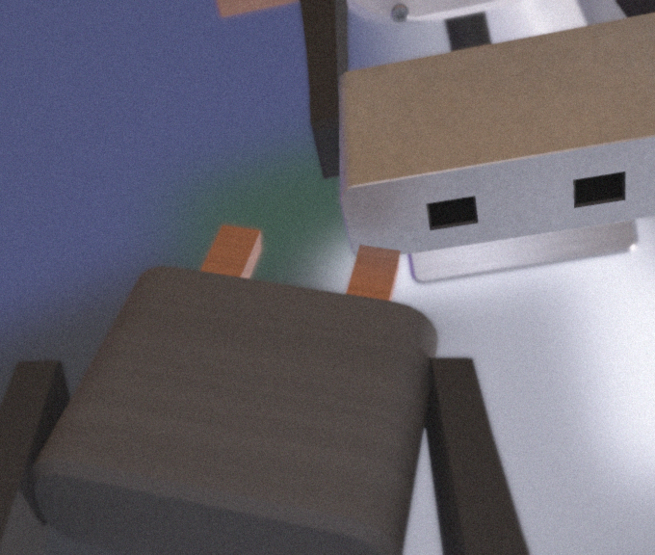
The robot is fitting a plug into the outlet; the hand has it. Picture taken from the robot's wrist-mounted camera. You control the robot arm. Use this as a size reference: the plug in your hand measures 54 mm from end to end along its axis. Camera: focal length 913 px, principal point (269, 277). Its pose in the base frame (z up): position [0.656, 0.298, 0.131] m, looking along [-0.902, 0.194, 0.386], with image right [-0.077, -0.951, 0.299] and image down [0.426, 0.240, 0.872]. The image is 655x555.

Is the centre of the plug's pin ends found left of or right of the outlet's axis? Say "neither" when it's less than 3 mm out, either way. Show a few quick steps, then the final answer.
Tip at (310, 245), outlet at (524, 201)
Gap along the axis ≈ 3.0 mm
Pushed straight in, it lands at (310, 234)
Its miss has a component of 216.5 px left
Scale that way ≈ 6.49 px/mm
Offset = 216.5 / 6.49 = 33.4 mm
So: left
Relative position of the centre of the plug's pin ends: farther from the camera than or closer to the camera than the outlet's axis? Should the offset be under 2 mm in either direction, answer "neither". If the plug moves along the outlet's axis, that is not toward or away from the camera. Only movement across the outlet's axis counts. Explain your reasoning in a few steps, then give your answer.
Tip at (310, 245), outlet at (524, 201)
Gap along the axis ≈ 3.0 mm
Pushed straight in, it lands at (310, 234)
Its miss has a component of 3.4 px farther from the camera
Scale that way ≈ 5.21 px/mm
Offset = 3.4 / 5.21 = 0.7 mm
So: neither
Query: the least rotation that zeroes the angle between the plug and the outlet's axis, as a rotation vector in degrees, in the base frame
[3, -2, -11]
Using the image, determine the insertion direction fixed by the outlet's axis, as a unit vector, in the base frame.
[-0.97, -0.05, -0.23]
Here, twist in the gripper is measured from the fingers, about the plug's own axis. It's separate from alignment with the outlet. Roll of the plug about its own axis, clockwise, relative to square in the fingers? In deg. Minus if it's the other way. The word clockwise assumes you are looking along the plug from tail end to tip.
1
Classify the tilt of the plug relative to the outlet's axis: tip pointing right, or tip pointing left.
right
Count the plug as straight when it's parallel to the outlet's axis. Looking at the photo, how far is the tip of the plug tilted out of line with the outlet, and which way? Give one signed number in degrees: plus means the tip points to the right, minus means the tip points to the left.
12°
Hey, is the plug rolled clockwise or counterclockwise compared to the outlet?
clockwise
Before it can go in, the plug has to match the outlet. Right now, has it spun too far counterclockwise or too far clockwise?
clockwise
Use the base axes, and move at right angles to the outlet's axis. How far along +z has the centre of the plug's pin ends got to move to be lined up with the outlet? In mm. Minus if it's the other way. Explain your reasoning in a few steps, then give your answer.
Move right ≈ 33.3 mm, along [0.02, -0.99, 0.12]
Move farther from the camera ≈ -0.7 mm, along [-0.24, 0.11, 0.96]
z: 33.3 × 0.12 + -0.7 × 0.96 = 3.3 mm
So: 3.3
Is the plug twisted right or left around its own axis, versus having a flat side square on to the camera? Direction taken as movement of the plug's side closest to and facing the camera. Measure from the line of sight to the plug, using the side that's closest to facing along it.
left
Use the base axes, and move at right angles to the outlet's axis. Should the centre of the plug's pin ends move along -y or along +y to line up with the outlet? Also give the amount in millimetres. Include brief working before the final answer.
Move right ≈ 33.3 mm, along [0.02, -0.99, 0.12]
Move farther from the camera ≈ -0.7 mm, along [-0.24, 0.11, 0.96]
y: 33.3 × -0.99 + -0.7 × 0.11 = -33.0 mm
So: -y, 33.0 mm
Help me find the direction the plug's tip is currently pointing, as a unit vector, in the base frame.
[-0.95, -0.25, -0.20]
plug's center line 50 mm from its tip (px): (216, 507)
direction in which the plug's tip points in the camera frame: [0.25, -0.64, 0.73]
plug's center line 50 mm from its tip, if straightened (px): (303, 508)
